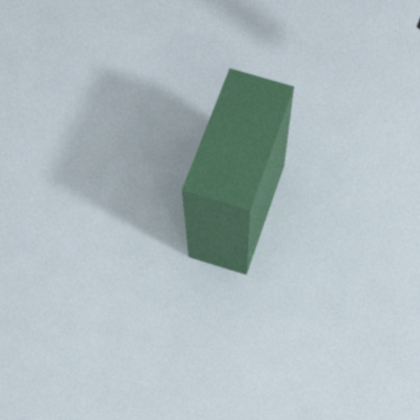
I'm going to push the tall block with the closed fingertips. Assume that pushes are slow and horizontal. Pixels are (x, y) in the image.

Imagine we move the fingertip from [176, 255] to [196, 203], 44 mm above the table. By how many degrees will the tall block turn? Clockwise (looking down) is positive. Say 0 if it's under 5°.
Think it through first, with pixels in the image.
In the image, it goes mostly up.
The center of mass is at [238, 176]. Projected to the push's height, it's at [238, 166].
The push's line passes left of the center of mass.
Pushing up, left of the center of mass, turns it clockwise.
Answer: 12
